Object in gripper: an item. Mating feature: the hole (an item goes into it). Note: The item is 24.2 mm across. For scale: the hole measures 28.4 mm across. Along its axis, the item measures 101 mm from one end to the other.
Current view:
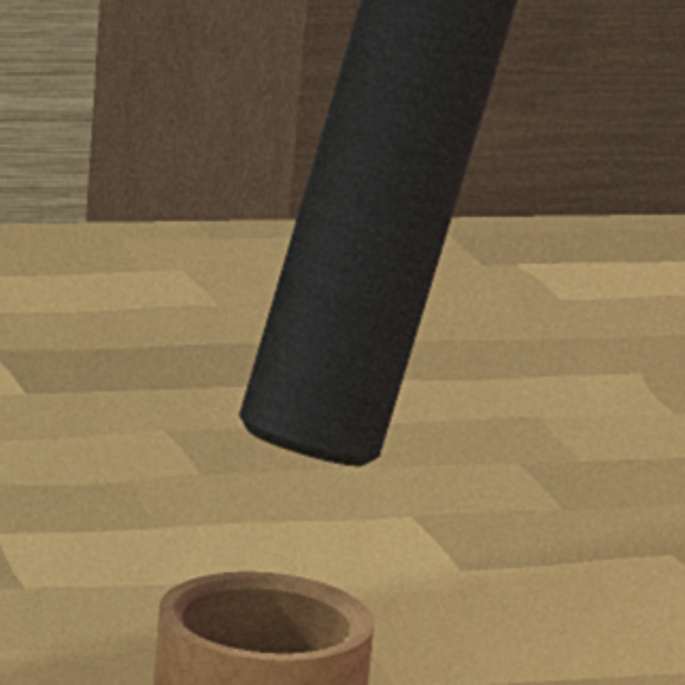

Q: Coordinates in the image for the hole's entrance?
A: (266, 614)
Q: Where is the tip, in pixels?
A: (306, 447)
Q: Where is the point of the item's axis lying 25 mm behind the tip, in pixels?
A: (349, 301)
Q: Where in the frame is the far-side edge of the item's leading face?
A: (304, 437)
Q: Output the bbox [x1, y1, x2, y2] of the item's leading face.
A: [247, 427, 364, 466]
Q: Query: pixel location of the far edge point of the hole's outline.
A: (269, 581)
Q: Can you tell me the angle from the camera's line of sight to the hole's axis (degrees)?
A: 66.3
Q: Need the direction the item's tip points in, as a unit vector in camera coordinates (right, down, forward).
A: [-0.28, 0.95, 0.16]
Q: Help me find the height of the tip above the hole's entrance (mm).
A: 30
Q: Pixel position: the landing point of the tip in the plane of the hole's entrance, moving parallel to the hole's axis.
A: (290, 615)
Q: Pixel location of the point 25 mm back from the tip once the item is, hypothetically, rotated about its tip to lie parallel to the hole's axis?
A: (319, 302)
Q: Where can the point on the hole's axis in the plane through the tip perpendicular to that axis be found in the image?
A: (281, 445)
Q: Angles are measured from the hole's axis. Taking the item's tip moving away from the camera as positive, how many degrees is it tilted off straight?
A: -12.6°
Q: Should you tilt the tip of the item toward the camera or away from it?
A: away
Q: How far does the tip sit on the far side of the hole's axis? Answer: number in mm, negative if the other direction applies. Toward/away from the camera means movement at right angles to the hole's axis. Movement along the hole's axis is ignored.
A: 0
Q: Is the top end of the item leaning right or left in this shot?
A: Right.
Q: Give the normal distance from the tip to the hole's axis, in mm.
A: 4
